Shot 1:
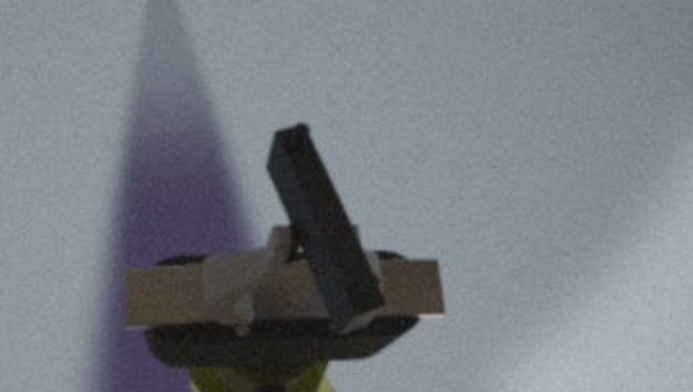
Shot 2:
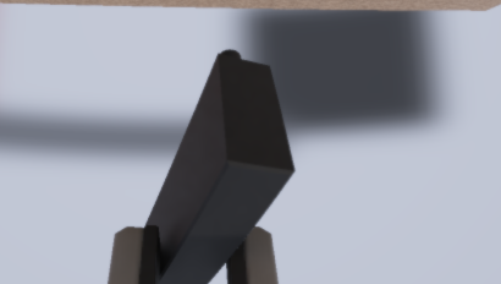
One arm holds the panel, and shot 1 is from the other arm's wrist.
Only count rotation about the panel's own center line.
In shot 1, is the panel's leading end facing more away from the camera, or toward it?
toward
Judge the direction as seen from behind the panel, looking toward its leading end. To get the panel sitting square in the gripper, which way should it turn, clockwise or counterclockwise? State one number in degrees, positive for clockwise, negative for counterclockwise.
-16.9
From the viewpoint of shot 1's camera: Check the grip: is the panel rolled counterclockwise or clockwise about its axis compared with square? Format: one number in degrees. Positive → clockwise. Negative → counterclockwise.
-16.9
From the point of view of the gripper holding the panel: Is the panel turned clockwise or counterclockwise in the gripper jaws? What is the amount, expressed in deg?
16.9° clockwise
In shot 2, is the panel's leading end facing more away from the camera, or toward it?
away
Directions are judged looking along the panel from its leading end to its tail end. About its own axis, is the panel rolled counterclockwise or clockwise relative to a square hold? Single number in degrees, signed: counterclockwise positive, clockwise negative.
16.9
